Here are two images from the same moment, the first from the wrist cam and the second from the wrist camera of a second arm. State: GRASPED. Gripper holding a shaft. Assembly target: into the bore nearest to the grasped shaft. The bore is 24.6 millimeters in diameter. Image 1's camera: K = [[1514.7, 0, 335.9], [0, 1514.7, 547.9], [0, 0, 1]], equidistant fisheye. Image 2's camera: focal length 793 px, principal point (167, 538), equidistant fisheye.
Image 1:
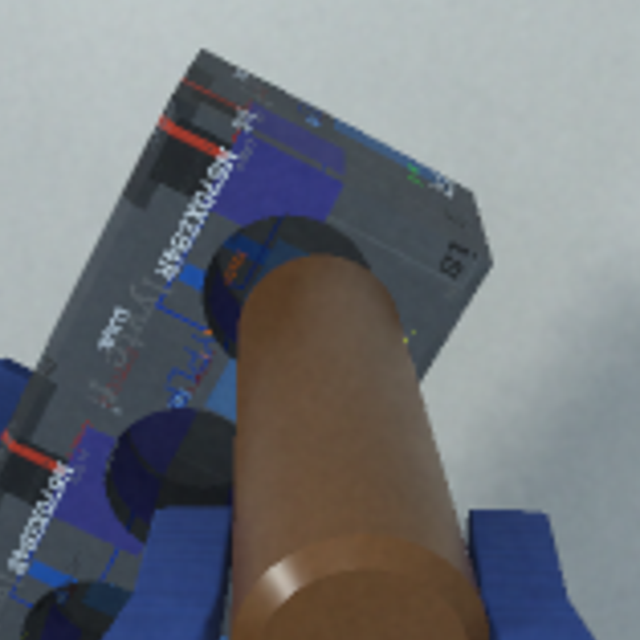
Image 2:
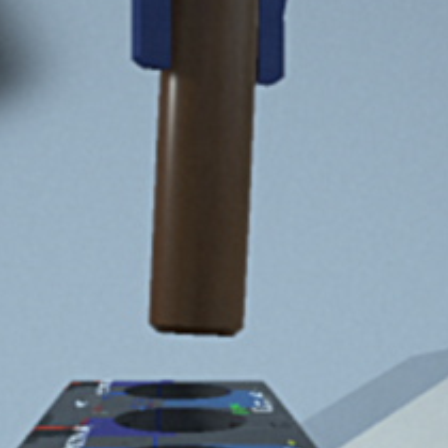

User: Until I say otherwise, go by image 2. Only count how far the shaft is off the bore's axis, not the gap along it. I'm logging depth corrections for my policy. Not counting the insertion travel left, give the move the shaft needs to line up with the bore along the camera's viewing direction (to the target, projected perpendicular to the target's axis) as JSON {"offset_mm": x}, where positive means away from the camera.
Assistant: {"offset_mm": -2.2}

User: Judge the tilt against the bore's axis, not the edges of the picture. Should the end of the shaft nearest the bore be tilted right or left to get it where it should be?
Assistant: right

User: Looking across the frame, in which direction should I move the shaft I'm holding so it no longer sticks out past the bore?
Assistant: To the left.

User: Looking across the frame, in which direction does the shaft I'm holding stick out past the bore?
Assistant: To the right.

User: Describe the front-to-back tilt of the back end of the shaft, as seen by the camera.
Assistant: Leaning away from the camera

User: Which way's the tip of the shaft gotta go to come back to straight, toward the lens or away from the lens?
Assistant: Away
